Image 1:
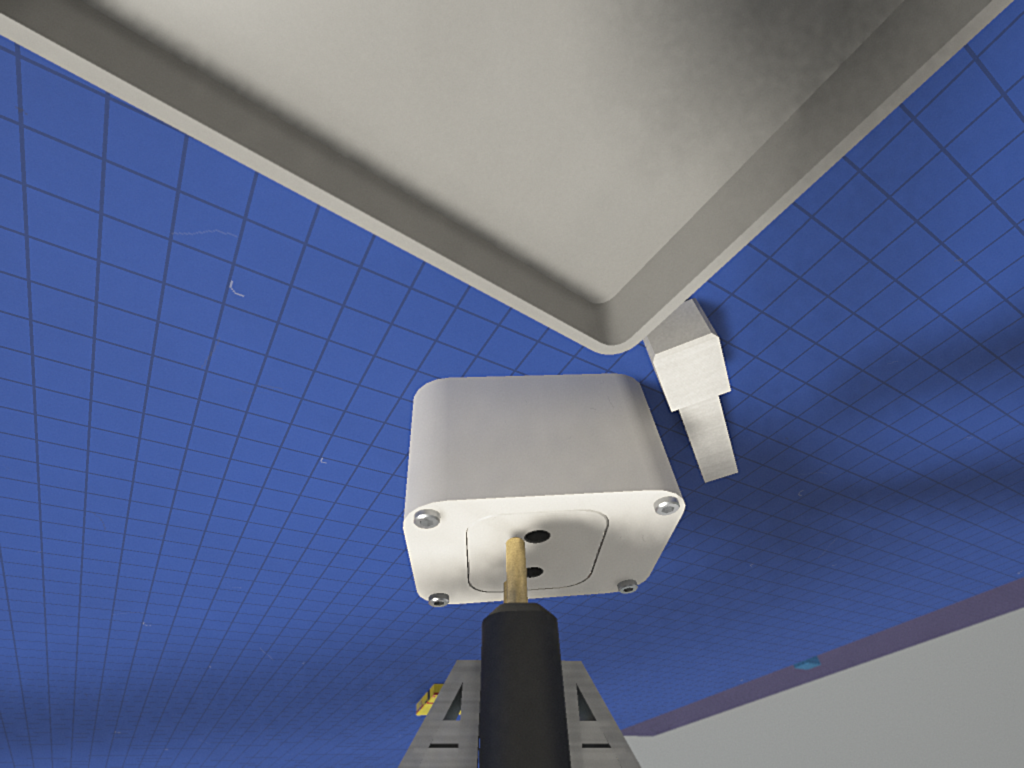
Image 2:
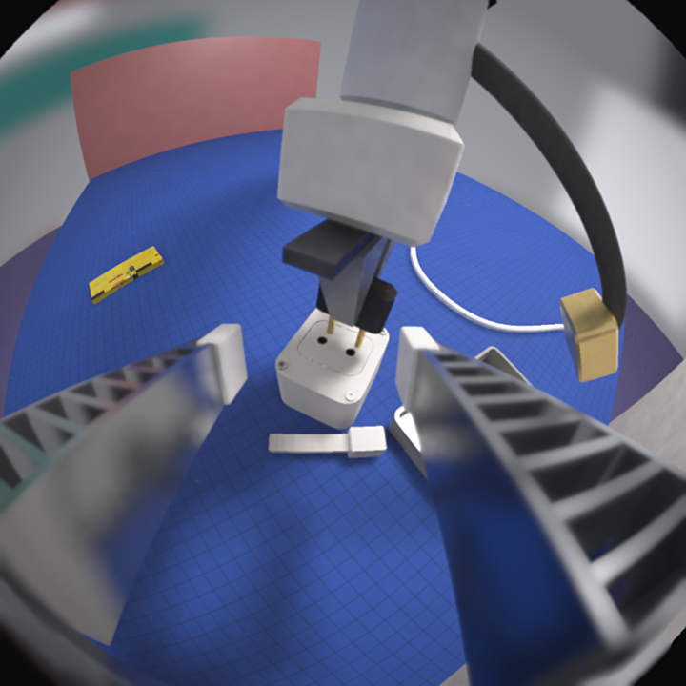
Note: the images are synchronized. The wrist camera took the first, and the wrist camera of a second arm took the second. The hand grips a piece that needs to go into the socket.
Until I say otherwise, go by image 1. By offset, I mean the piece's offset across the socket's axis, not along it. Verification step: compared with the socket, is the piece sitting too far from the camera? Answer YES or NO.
NO

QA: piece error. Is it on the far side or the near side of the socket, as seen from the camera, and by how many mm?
Near side, 2.8 mm

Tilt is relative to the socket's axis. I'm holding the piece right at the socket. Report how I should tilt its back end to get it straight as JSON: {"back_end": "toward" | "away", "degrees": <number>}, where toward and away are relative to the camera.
{"back_end": "away", "degrees": 4.0}

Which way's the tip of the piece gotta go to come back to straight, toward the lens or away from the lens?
Toward

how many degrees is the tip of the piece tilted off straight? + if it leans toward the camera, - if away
-4.0°

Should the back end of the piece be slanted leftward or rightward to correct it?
It should be slanted rightward.

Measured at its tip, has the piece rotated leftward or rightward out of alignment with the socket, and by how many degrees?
Rightward, 2.9°

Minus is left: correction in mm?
5.2 mm

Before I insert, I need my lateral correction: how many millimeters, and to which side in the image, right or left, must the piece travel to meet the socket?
5.2 mm, right

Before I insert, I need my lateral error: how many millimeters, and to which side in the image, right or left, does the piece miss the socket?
5.2 mm, left
